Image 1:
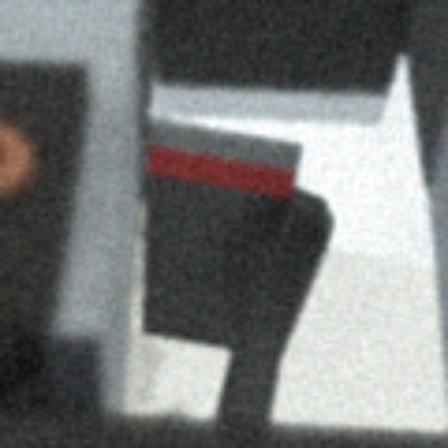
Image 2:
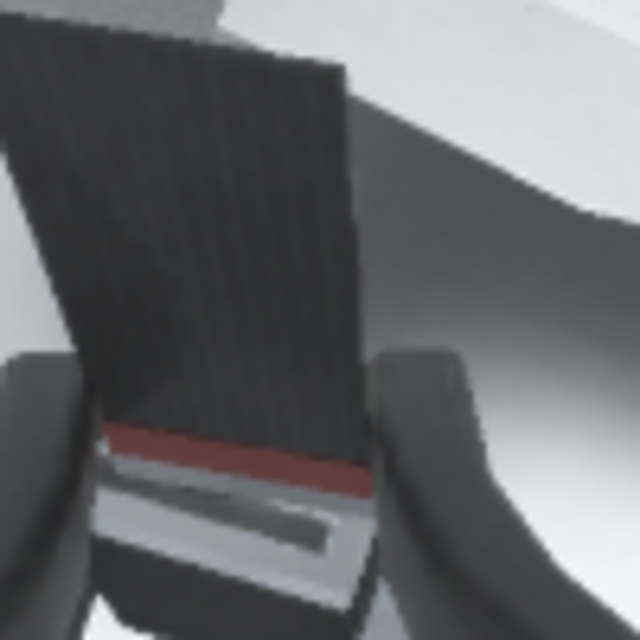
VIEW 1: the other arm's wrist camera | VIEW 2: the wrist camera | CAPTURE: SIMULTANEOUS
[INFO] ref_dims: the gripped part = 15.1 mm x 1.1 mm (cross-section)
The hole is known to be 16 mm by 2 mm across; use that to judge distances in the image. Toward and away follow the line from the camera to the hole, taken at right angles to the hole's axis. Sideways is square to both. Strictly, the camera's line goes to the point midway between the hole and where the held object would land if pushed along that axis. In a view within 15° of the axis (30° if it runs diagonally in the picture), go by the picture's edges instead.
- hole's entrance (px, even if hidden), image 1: (269, 93)
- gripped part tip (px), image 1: (225, 133)
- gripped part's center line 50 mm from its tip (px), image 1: (200, 317)
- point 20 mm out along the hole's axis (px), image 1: (255, 195)
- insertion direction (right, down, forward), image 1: [-0.02, -0.59, -0.80]
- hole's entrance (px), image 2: (202, 498)
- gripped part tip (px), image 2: (246, 487)
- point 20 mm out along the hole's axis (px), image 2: (161, 401)
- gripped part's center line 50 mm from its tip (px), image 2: (169, 141)
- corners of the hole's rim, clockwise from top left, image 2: (84, 445), (333, 521), (322, 553), (73, 476)
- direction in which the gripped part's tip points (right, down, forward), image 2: [0.06, 0.31, 0.95]
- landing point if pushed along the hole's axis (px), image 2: (257, 519)
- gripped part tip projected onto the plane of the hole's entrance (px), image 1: (229, 93)
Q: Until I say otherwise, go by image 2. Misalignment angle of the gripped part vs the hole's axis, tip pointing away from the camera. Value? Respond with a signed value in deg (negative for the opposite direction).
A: 0
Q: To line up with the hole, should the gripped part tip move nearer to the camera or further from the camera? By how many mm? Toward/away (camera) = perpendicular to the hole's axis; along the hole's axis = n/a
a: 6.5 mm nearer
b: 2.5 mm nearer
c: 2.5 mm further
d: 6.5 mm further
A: c
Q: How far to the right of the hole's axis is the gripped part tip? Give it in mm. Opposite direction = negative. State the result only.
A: 2.7
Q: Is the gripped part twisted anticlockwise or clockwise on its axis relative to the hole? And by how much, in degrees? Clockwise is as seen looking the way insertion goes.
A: anticlockwise, 7°
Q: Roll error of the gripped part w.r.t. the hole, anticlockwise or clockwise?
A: anticlockwise
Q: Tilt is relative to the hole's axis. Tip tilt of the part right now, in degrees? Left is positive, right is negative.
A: +2°
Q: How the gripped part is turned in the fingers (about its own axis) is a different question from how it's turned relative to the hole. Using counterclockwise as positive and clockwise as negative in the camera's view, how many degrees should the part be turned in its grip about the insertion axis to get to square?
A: +12°
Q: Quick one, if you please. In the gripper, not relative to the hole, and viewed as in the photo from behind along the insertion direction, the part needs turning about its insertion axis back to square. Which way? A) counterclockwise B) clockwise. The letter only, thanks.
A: A
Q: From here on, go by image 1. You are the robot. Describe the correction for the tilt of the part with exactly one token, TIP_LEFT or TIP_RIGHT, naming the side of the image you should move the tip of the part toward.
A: TIP_LEFT
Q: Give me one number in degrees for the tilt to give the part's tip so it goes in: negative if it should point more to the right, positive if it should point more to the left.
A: +2°
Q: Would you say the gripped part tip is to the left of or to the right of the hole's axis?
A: left
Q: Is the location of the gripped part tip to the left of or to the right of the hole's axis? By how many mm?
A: left, 3.6 mm
